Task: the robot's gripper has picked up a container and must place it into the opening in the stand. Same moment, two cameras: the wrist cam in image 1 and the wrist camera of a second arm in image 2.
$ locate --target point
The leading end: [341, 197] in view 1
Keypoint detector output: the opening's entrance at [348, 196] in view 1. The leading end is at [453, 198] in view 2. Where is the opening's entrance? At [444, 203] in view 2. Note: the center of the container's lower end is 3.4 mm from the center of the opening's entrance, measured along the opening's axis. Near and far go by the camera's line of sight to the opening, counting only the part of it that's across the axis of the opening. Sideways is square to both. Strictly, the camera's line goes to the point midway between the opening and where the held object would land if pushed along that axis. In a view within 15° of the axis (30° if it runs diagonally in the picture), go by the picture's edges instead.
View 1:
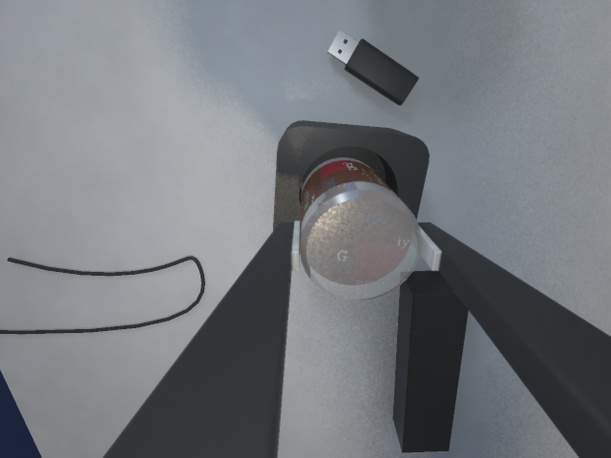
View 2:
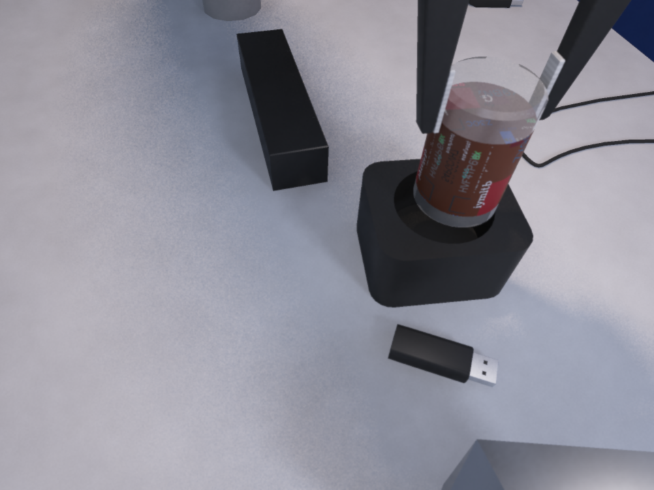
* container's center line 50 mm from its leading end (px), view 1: [356, 237]
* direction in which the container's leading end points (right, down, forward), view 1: [-0.01, -0.36, 0.93]
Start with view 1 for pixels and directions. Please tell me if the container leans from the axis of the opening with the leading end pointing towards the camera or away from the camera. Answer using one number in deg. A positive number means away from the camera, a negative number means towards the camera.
0
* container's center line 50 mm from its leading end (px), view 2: [485, 109]
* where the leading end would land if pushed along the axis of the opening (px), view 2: [451, 203]
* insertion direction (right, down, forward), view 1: [0.00, -0.36, 0.93]
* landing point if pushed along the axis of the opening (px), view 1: [340, 195]
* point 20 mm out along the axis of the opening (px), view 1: [353, 208]
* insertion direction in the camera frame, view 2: [-0.03, 0.60, 0.80]
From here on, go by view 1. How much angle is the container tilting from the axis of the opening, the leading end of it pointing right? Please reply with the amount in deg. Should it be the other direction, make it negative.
0
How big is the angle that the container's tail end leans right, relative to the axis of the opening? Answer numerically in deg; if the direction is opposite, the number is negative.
0
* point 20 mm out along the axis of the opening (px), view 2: [454, 173]
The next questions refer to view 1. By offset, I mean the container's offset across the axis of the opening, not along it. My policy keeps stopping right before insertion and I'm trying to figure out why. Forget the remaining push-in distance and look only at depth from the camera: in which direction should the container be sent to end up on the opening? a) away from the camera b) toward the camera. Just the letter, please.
a
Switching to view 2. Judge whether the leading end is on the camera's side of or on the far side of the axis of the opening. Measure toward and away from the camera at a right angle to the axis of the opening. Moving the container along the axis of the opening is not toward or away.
far side
